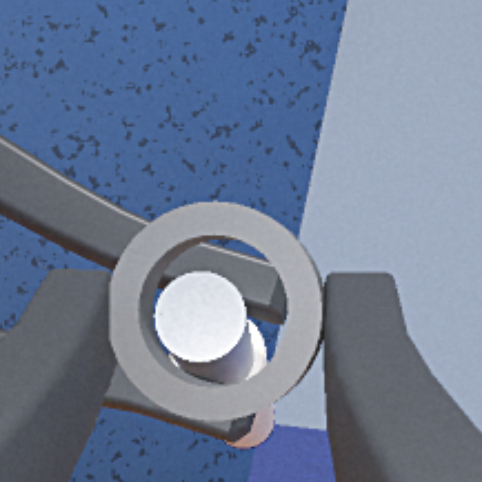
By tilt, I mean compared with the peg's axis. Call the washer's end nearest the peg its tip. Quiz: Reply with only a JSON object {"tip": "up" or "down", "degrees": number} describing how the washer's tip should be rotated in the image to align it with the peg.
{"tip": "down", "degrees": 10.4}

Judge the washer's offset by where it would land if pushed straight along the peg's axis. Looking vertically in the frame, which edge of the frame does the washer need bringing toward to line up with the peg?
The top edge

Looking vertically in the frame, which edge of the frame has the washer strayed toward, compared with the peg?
The bottom edge

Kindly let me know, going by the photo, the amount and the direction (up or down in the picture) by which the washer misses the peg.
Down, 4.7 mm

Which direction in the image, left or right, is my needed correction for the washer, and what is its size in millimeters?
Left, 4.8 mm

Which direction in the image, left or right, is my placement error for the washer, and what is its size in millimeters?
Right, 4.8 mm

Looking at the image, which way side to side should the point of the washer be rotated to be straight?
Left

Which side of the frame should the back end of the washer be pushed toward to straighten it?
Right

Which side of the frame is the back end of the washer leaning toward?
Left
